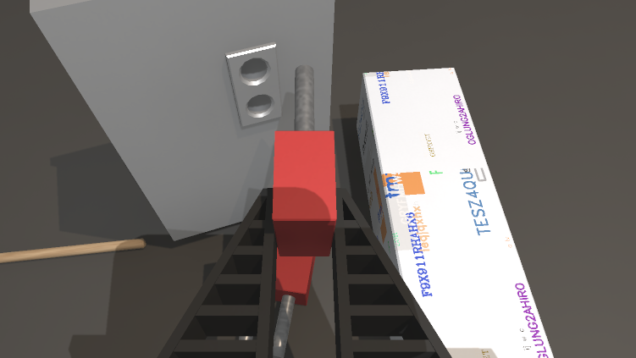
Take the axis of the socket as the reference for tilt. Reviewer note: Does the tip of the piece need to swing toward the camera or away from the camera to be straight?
The tip needs to swing 4.0° away from the camera.
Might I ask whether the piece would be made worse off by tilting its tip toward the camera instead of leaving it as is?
Yes
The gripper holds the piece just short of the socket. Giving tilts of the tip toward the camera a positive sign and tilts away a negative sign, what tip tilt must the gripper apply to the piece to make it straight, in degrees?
-4.0°
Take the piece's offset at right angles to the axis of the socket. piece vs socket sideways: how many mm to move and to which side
11.8 mm, left
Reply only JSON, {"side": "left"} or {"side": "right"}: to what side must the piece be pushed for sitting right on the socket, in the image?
{"side": "left"}
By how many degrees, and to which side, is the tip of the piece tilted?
19.9° to the right
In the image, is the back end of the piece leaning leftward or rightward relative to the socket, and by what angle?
Leftward, 19.9°
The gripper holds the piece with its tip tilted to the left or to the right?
The tip is tilted to the right.
